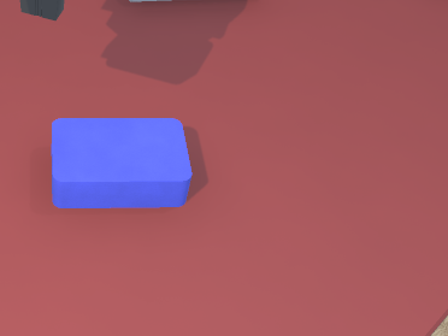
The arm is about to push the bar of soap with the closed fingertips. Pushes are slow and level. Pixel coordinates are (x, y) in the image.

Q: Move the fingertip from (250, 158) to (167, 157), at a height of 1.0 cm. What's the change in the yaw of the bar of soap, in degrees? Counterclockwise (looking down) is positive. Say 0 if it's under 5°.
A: 0
